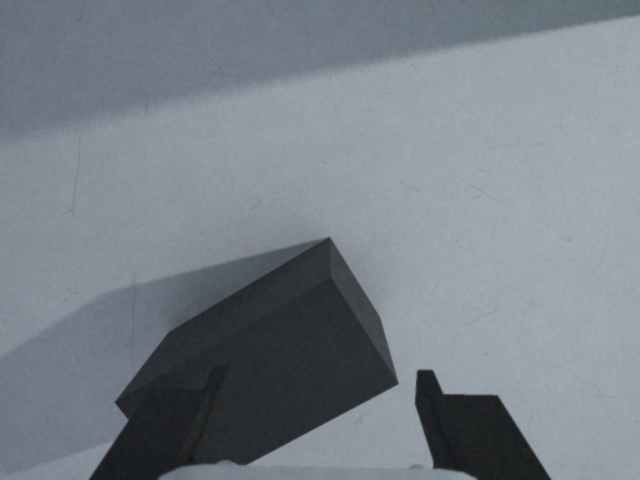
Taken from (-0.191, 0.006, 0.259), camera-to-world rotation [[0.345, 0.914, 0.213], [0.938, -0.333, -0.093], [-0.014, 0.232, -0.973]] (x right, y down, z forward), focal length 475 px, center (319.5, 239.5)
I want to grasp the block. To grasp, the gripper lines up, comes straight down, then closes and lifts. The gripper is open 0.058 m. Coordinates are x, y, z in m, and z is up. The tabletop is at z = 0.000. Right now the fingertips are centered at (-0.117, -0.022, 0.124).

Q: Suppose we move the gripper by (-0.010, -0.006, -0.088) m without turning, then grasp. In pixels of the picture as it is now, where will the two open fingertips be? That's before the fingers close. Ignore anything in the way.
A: (247, 274) and (364, 276)

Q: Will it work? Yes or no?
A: No

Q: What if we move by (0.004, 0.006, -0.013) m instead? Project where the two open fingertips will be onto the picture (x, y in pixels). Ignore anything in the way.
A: (260, 366) and (428, 369)

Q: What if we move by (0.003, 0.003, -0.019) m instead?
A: (252, 358) and (415, 360)

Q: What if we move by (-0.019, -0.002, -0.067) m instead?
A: (240, 269) and (370, 271)

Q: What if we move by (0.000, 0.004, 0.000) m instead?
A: (244, 378) and (427, 381)
